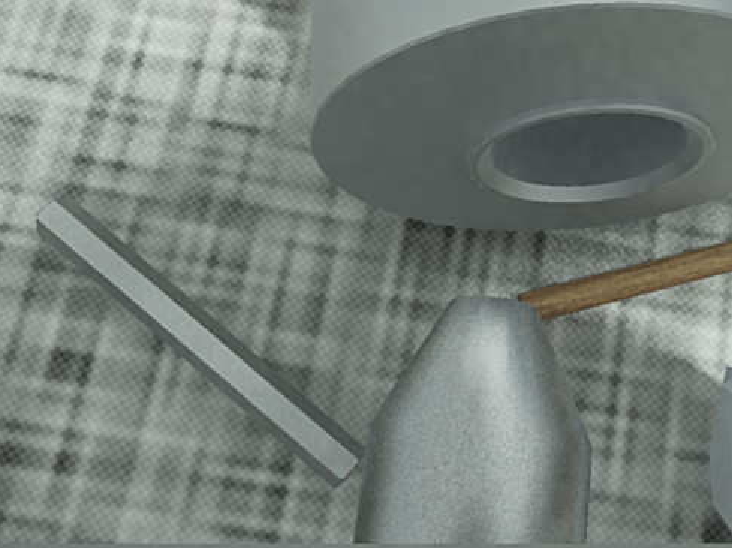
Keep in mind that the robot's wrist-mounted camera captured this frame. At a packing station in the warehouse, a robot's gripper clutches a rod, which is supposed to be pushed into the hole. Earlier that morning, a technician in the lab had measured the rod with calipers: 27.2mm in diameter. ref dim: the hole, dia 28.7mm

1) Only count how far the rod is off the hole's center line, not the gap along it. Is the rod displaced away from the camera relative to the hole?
No

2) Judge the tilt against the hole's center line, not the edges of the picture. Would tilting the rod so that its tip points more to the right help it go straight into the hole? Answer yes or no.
no

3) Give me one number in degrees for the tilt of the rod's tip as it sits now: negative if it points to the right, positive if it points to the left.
-8°

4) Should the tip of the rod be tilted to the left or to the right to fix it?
The tip should be tilted to the left.

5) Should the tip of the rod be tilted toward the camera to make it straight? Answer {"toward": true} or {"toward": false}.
{"toward": true}

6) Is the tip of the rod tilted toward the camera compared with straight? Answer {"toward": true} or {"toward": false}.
{"toward": false}

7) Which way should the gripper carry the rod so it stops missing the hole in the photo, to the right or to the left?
It should carry it to the right.

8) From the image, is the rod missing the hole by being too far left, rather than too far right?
Yes
